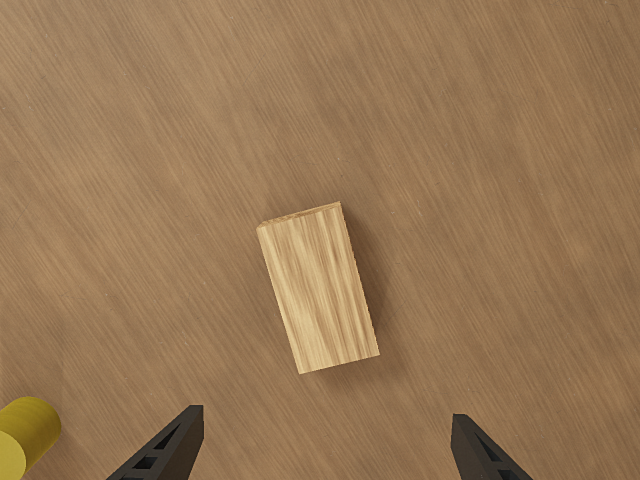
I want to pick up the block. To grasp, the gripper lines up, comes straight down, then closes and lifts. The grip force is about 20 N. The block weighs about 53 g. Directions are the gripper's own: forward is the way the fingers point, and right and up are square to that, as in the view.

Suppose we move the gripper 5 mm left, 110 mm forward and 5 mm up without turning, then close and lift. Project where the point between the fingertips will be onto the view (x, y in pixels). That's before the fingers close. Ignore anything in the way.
[321, 293]

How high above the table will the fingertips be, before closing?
22 mm

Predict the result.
It's held firmly, and lifts cleanly.

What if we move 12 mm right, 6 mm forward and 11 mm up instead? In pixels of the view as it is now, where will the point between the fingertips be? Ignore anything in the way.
[369, 382]

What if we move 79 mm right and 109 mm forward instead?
[484, 309]

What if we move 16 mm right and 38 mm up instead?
[388, 301]

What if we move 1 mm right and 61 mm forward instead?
[332, 341]
